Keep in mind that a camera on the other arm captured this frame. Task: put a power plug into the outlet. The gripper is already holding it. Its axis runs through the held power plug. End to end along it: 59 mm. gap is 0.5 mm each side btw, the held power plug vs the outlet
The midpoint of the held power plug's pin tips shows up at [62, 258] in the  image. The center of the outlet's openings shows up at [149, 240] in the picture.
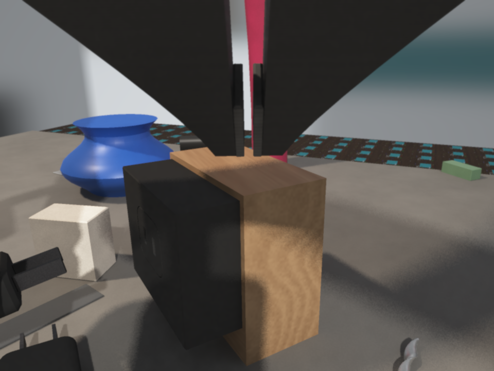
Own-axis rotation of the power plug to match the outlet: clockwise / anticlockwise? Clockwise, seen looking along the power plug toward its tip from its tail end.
Clockwise
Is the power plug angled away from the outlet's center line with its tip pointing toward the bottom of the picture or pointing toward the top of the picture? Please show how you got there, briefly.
Tip at [62, 258]
10 mm back along its center line: [35, 269]
If it were straight, that would be at [34, 265]
The difference has a component of 4.0 px toward the bottom of the picture
At about 2.63 px/mm, that's 4.0 / 2.63 = 1.5 mm
Its tail end leans asin(1.5 / 10) = 9° that way, so its tip points toward the top of the picture
So: Up
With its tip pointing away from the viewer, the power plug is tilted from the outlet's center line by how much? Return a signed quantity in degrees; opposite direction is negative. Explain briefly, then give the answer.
If it were straight, the power plug would be seen about 87° from end-on
It's seen about 91° from end-on
Its tail end leans 91 - 87 = 4° away from the viewer, so its tip points toward the viewer
So: -4
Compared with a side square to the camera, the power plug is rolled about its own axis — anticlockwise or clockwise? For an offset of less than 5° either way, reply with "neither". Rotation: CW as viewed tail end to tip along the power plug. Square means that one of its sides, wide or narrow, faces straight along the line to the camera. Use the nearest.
Clockwise
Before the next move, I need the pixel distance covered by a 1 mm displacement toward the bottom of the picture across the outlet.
2.3
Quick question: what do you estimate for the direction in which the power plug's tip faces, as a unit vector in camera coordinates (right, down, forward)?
[0.84, -0.33, 0.42]
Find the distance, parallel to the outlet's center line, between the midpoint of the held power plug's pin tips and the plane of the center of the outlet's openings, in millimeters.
34.8 mm
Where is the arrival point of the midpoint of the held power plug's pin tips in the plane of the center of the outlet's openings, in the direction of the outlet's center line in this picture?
[148, 238]
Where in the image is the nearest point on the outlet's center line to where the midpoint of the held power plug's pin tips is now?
[63, 261]
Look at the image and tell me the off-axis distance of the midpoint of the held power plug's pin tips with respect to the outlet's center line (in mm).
1.3 mm
